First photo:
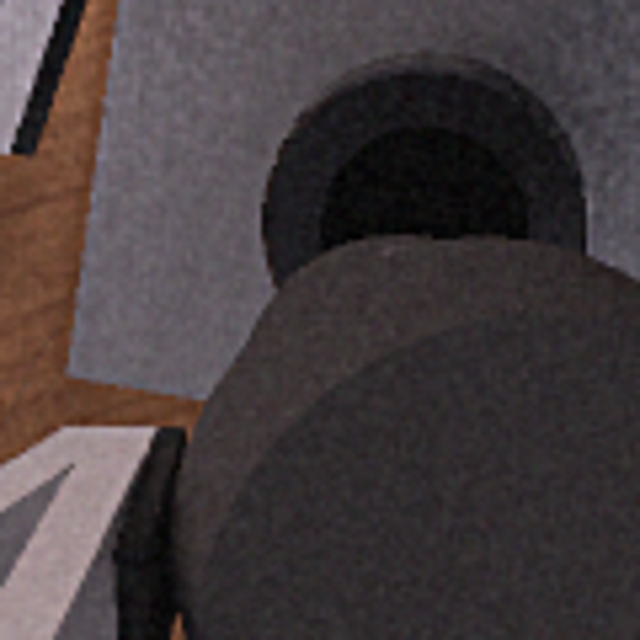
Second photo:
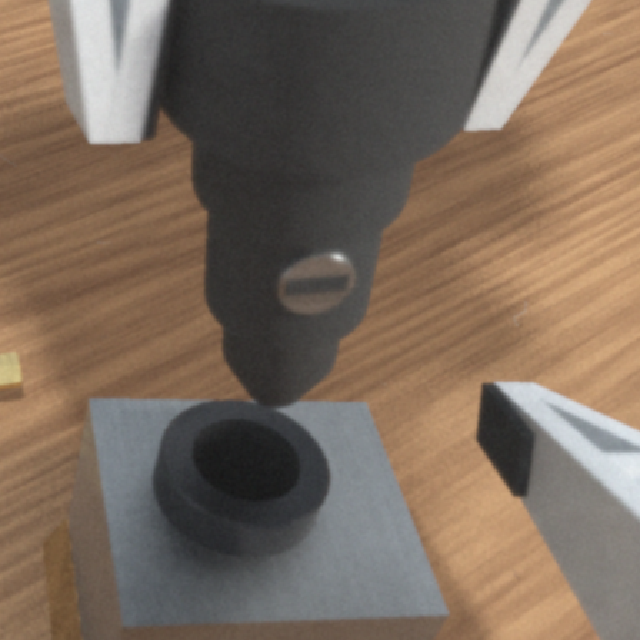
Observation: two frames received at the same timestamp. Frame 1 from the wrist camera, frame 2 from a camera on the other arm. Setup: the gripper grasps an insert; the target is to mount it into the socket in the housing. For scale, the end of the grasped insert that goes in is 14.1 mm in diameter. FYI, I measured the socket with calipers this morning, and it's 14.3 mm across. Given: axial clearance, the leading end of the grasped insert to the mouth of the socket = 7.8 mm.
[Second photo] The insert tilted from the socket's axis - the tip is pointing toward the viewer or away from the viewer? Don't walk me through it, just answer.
away

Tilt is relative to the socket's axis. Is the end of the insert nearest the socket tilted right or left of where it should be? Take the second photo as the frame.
right

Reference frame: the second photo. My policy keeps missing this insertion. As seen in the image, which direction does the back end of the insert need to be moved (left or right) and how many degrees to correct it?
Right, 8 degrees

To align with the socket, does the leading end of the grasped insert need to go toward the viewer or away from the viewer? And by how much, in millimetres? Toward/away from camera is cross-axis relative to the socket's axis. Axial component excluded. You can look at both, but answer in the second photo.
6.2 mm toward

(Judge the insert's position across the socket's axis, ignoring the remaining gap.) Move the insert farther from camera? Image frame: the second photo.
No
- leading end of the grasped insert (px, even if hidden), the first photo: x=360, y=325
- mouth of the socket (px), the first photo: x=424, y=230
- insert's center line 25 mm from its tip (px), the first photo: x=417, y=430
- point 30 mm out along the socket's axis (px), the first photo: x=409, y=344
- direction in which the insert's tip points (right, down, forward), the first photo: [-0.18, -0.32, 0.93]
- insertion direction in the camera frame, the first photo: [0.00, -0.33, 0.94]
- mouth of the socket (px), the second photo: x=246, y=458
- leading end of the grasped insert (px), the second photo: x=274, y=386
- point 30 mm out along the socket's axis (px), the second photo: x=308, y=275
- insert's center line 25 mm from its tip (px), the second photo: x=293, y=233
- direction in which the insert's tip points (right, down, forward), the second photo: [-0.01, 0.65, 0.76]
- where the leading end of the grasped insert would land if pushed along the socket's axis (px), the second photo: x=260, y=428
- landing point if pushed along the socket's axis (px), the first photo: x=366, y=296

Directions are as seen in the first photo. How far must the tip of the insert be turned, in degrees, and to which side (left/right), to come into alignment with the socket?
10 degrees, right

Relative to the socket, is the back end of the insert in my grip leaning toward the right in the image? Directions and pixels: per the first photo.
Yes

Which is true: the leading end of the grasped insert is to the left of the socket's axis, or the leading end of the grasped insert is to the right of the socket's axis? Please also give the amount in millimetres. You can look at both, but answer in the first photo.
4.0 mm left
